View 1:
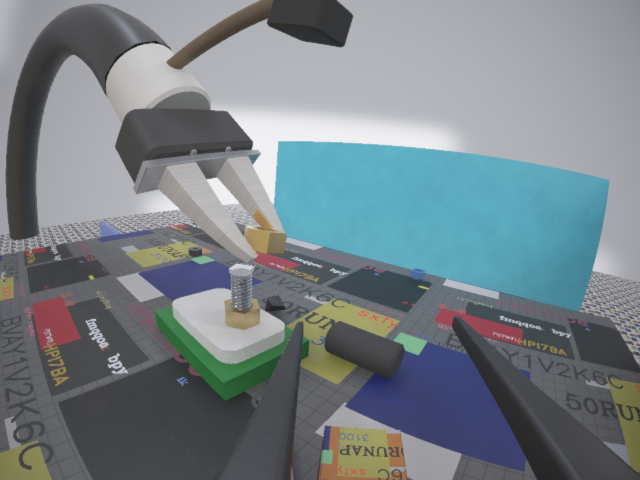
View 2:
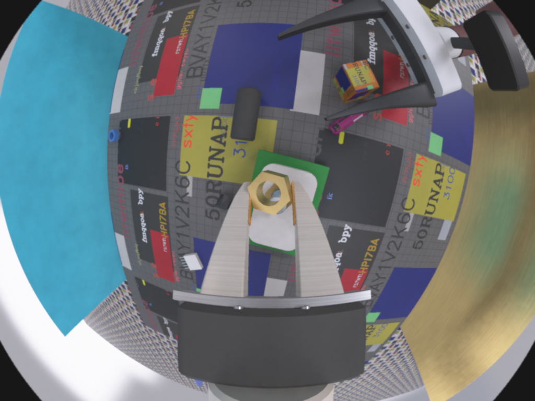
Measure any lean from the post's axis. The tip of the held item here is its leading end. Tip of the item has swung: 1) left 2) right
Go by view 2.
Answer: 2

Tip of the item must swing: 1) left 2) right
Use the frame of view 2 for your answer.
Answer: 1

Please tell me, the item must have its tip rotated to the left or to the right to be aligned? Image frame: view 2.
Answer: To the left.

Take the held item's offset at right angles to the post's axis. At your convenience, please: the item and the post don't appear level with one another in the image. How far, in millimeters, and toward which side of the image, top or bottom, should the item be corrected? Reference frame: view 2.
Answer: Toward the bottom, 17.5 mm

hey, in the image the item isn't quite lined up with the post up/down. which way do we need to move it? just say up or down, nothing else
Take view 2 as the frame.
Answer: down
